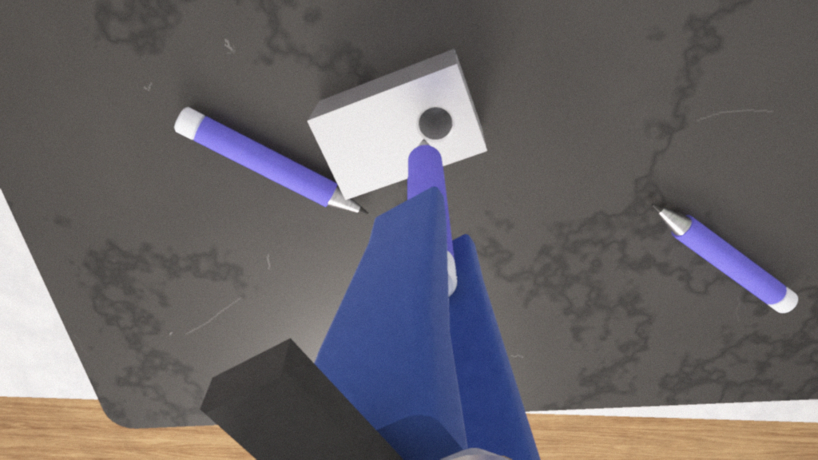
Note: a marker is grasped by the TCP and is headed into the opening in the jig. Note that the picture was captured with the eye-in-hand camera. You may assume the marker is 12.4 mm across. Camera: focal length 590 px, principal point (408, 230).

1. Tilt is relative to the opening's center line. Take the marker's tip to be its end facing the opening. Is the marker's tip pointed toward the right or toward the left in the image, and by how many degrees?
Toward the left, 2°

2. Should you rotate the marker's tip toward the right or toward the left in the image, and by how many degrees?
Toward the right, 2°

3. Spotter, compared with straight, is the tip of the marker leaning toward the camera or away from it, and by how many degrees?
Toward the camera, 2°

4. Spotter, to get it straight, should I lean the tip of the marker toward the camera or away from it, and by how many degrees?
Away from the camera, 2°

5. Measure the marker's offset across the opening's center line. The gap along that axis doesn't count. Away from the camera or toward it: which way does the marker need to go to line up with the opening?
toward

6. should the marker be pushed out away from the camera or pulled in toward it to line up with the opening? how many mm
pulled in toward the camera, 1.8 mm

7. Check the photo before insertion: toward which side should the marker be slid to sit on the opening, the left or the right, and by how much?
The right, 4.6 mm

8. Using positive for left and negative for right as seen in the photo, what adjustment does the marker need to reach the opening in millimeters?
-4.6 mm
